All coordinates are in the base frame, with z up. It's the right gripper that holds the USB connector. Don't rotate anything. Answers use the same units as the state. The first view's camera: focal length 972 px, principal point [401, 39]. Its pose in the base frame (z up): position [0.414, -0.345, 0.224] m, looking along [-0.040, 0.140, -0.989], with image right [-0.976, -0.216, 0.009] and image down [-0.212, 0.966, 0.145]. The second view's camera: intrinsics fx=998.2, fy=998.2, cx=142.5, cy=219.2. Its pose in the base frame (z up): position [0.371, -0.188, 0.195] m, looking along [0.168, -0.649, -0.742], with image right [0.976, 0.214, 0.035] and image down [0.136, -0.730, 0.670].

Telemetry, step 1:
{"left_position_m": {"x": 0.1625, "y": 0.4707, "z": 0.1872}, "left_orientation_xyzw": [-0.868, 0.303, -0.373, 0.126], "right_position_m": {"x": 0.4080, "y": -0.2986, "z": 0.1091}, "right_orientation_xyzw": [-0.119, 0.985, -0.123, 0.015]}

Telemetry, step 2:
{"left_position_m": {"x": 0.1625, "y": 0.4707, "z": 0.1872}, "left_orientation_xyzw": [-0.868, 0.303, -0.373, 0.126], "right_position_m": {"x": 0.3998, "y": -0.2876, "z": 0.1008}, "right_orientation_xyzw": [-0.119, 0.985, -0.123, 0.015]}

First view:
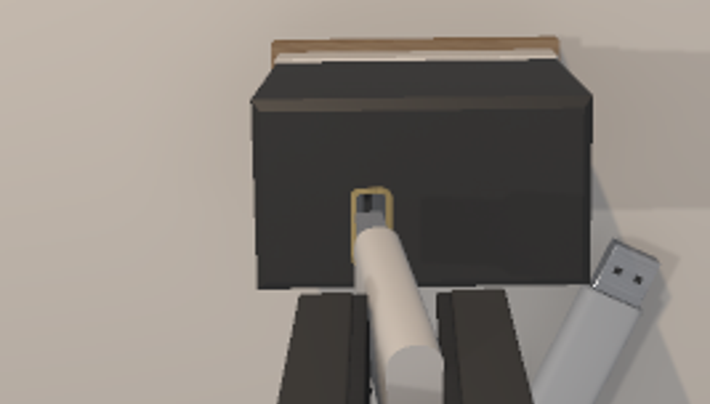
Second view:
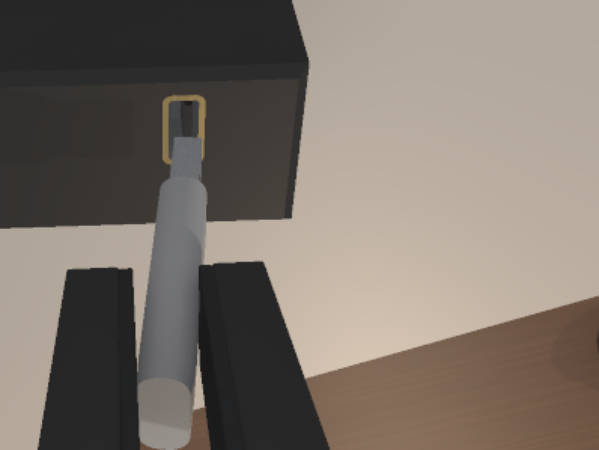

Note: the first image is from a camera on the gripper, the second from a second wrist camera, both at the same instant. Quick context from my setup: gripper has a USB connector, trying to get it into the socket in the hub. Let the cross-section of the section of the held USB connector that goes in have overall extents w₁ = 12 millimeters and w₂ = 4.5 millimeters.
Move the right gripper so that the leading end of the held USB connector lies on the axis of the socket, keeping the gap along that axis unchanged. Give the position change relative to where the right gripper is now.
{"x": -0.0002, "y": 0.0002, "z": 0.0000}
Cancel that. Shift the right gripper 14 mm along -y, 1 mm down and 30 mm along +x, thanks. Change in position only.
{"x": 0.0300, "y": -0.0140, "z": -0.0010}
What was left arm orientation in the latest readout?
[-0.868, 0.303, -0.373, 0.126]
